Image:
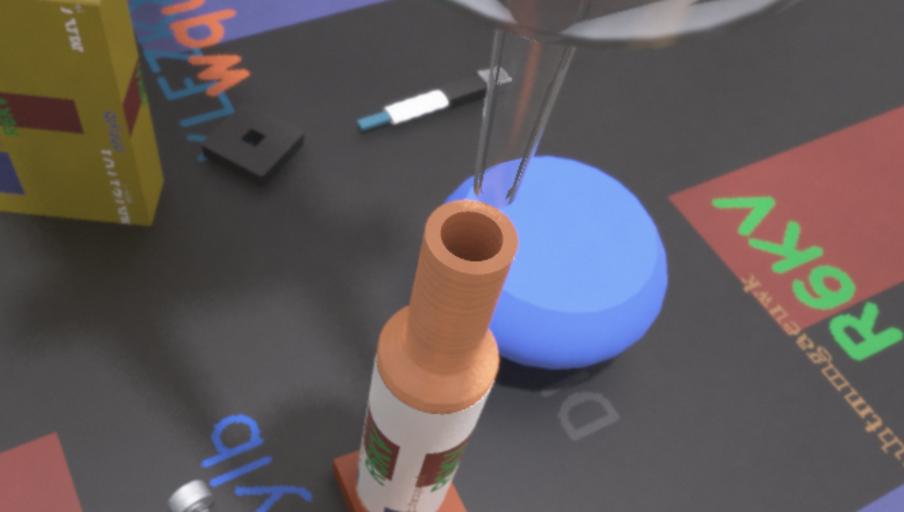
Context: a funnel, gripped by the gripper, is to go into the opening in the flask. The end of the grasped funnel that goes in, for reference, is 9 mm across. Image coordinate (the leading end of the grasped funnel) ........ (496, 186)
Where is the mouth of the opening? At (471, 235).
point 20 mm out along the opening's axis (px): (496, 151)
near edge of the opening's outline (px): (464, 259)
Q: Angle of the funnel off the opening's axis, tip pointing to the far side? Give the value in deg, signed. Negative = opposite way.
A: 20
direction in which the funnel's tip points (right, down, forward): [0.04, 0.25, 0.97]
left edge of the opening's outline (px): (441, 227)
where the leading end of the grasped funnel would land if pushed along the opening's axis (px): (482, 233)
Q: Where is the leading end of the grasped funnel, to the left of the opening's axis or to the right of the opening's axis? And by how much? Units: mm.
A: 1.5 mm right
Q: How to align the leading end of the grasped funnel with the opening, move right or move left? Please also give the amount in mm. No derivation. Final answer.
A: 1.5 mm left
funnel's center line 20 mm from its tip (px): (512, 126)
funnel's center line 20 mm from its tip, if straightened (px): (526, 87)
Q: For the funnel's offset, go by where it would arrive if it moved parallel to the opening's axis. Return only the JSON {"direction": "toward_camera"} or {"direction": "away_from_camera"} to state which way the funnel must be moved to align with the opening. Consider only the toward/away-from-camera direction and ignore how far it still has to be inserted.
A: {"direction": "toward_camera"}
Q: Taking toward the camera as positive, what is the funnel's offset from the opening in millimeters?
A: -1.1 mm
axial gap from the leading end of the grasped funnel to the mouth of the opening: 11.8 mm
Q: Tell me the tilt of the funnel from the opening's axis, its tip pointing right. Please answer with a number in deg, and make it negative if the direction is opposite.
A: 1
